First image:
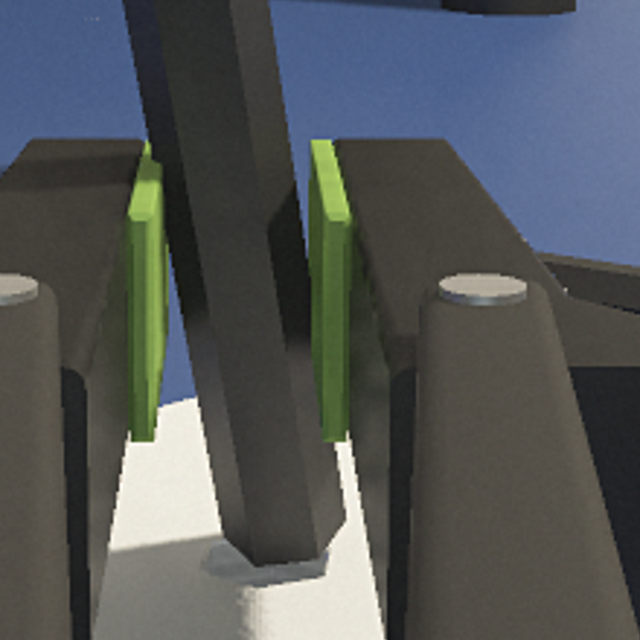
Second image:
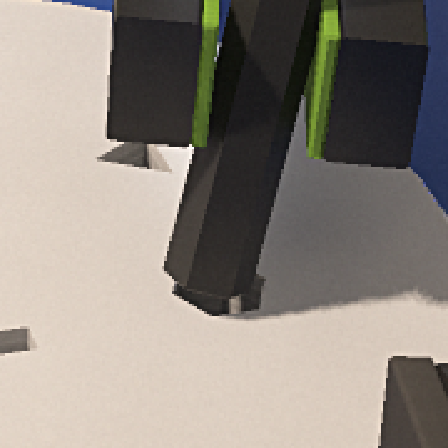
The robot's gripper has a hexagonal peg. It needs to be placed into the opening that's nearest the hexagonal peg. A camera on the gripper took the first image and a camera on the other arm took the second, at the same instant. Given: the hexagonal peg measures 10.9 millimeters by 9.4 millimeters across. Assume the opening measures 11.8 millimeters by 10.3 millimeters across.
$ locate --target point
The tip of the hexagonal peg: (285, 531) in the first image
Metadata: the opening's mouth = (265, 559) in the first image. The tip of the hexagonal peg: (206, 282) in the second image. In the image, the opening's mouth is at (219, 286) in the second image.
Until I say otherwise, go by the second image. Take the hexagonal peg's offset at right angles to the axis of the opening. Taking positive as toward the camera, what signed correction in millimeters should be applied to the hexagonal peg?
-2.0 mm
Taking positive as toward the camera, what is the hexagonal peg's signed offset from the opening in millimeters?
+2.0 mm
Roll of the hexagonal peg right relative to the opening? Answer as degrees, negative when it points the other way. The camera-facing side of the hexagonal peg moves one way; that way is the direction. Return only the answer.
-23
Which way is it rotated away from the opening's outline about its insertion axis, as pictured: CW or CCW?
CW
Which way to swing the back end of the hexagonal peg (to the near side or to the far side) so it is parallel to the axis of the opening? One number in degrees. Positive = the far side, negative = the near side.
-17
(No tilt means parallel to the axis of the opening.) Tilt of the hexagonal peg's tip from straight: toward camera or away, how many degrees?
Toward, 17°
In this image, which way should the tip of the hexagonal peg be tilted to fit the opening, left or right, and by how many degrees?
Right, 7 degrees
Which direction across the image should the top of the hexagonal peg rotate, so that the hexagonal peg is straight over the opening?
Left
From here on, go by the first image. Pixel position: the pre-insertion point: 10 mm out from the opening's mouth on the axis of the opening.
(265, 447)
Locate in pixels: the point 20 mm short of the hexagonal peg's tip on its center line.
(252, 338)
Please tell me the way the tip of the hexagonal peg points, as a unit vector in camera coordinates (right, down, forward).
[0.14, 0.88, 0.45]
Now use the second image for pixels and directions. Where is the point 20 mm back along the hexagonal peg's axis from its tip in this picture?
(246, 126)
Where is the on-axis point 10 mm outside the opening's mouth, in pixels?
(227, 218)
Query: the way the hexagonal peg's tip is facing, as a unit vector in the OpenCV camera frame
[-0.22, 0.95, 0.19]
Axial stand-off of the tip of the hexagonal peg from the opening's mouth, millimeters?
1.7 mm
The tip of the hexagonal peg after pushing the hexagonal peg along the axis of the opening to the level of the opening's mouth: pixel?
(204, 294)
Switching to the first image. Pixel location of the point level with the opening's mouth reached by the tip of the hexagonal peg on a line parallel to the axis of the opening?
(285, 550)
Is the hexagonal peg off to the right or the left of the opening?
It's off to the right.
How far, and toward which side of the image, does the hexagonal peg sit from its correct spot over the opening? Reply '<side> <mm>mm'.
right 1.7mm
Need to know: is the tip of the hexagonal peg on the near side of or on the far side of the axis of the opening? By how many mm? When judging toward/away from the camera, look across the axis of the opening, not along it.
2.0 mm to the far side
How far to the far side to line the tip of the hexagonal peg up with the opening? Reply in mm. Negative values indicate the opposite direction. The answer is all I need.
-2.0
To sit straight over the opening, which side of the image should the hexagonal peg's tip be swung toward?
Left
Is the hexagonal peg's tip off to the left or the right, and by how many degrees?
The right, 8°
